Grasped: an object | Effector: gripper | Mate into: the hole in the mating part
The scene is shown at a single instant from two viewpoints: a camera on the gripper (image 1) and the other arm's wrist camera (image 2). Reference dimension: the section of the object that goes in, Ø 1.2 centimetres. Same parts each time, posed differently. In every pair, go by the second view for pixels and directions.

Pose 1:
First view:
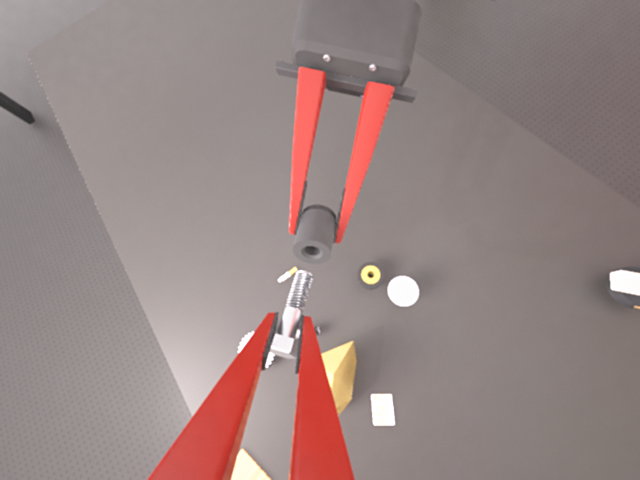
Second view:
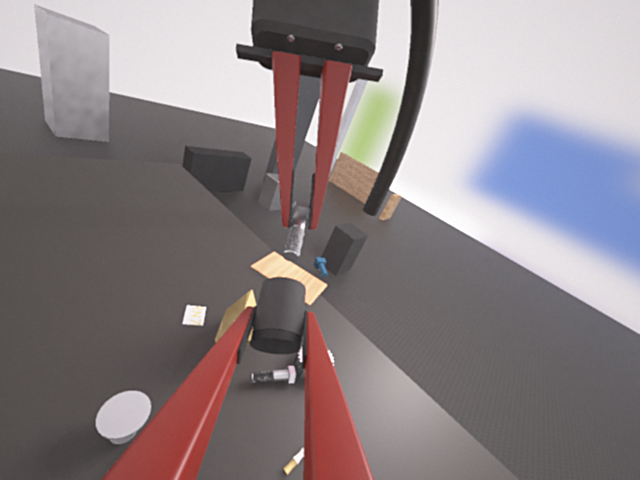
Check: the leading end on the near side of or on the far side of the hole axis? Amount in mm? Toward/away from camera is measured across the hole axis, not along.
4.0 mm to the near side
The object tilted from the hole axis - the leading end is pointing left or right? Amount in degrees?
5.0 degrees left
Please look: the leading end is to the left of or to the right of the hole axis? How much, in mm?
1.5 mm right
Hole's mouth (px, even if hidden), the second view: [283, 288]

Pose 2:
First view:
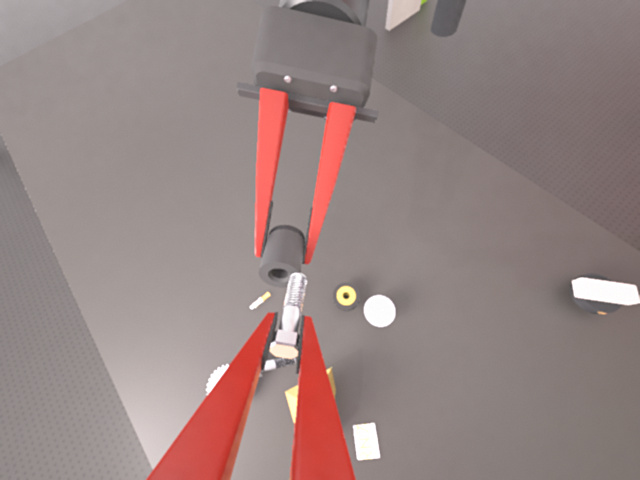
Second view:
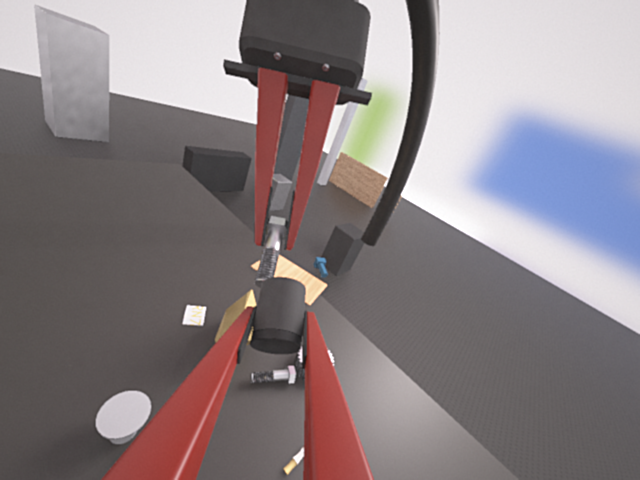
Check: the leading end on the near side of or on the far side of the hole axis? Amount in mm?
0.1 mm to the near side
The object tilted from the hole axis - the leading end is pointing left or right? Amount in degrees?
2.7 degrees left
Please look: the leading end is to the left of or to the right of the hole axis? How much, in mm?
13.5 mm left
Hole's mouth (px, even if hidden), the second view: [283, 288]
